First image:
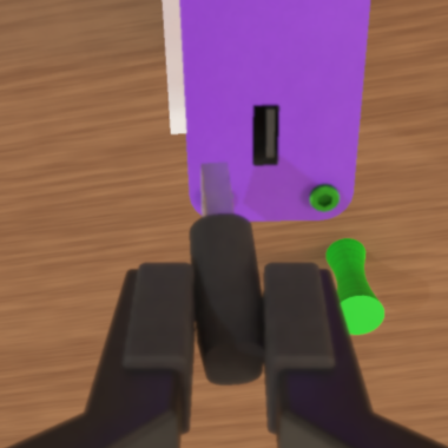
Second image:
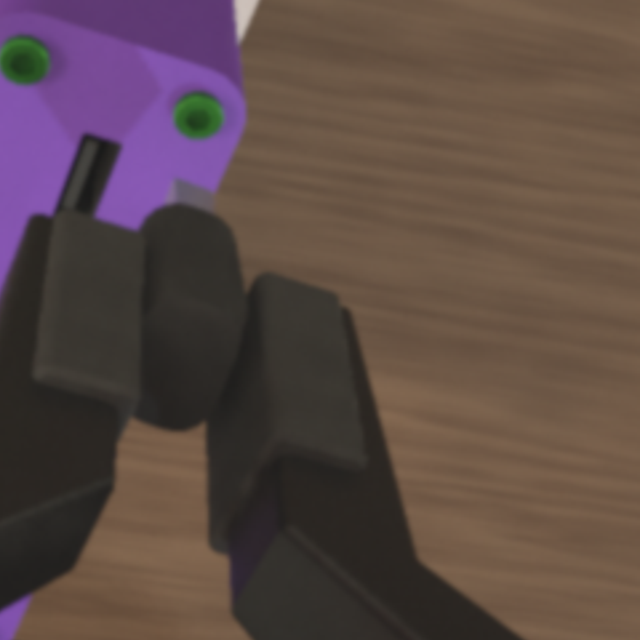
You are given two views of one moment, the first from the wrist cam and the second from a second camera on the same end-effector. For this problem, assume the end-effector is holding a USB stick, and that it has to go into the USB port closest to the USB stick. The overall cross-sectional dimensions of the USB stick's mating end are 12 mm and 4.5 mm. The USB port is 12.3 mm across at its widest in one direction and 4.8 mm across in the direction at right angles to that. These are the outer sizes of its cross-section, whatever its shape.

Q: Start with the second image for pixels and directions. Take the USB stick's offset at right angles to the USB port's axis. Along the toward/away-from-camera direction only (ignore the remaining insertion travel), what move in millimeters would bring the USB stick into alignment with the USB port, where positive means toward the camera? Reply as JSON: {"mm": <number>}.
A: {"mm": -1.0}

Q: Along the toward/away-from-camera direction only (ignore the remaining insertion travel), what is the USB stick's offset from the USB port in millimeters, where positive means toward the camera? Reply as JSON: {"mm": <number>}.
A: {"mm": 1.0}

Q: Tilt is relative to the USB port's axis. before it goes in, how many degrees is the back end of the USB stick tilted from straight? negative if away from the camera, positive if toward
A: +17°

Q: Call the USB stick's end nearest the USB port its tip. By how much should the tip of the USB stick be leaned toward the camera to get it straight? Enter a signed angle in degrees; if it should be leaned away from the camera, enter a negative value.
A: 17°

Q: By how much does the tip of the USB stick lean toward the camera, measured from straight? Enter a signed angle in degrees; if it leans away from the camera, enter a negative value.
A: -17°

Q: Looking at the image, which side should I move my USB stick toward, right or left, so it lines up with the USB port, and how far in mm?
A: Left, 10.0 mm
